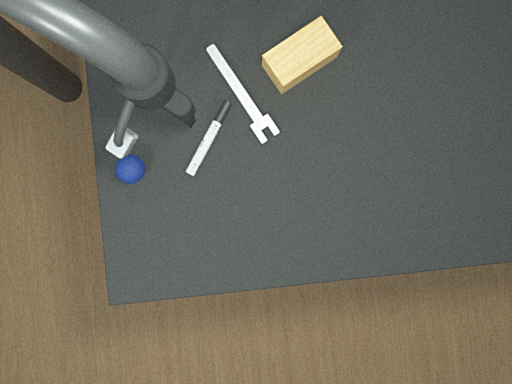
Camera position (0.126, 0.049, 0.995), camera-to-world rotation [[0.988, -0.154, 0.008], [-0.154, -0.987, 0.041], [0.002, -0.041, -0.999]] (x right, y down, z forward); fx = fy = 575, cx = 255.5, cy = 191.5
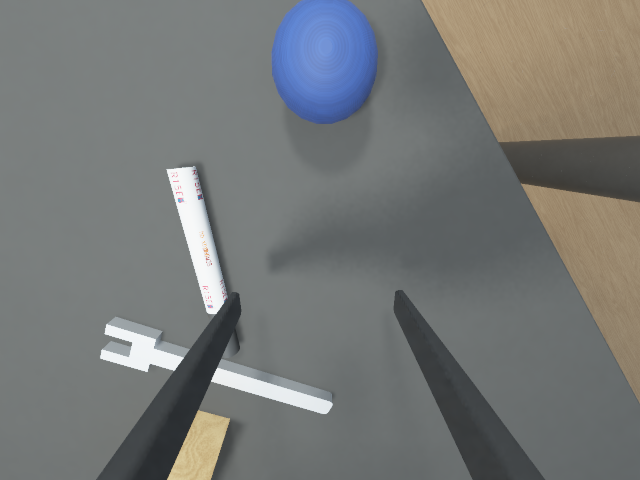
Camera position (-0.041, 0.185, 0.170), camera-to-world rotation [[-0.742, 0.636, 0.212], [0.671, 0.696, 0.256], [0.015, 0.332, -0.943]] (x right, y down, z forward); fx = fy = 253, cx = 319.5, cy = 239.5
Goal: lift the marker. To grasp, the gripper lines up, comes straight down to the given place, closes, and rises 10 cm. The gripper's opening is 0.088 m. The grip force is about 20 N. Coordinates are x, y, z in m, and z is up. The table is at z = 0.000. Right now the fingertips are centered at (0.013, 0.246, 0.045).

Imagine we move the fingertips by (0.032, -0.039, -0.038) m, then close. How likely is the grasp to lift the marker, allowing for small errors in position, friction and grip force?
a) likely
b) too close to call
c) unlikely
a

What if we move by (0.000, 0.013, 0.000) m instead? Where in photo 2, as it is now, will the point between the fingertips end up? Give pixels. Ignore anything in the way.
(332, 315)

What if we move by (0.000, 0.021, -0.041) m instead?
(336, 288)

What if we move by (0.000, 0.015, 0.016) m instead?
(336, 337)

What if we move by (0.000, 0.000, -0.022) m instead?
(317, 282)
